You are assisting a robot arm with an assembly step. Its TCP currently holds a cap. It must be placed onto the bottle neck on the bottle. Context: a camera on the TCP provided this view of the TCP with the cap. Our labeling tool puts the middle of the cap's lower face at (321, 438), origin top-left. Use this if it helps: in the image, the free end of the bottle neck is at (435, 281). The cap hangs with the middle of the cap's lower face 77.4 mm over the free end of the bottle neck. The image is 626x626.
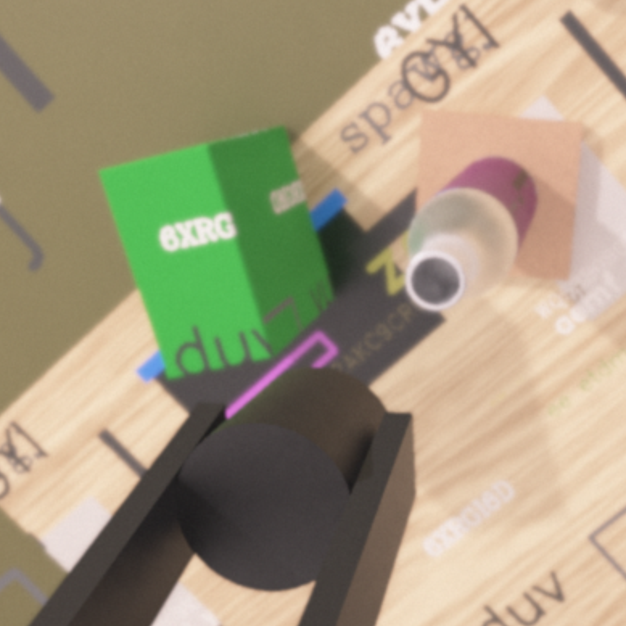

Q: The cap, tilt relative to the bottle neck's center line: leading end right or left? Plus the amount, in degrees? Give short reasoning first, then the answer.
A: Leading end at (321, 438)
10 mm back along its center line: (293, 473)
If it were straight, that would be at (294, 475)
The difference has a component of 1.5 px left
At about 8.85 px/mm, that's 1.5 / 8.85 = 0.2 mm
Its rear end leans asin(0.2 / 10) = 1° that way, so its leading end points right
=> Right, 1°
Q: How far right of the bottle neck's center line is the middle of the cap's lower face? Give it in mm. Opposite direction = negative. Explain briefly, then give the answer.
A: Leading end at (321, 438), bottle neck at (435, 281)
Gap along the axis ≈ 77.4 mm
Pushed straight on, it lands at (435, 281)
Its miss has a component of 0.0 px left
Scale that way ≈ 4.94 px/mm
Offset = 0.0 / 4.94 = 0.0 mm
=> 0.0
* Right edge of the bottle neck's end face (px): (465, 281)
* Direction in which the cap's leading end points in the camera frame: [0.07, -0.20, 0.98]
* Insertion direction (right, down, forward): [0.05, -0.22, 0.97]
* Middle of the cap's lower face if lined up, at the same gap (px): (321, 438)
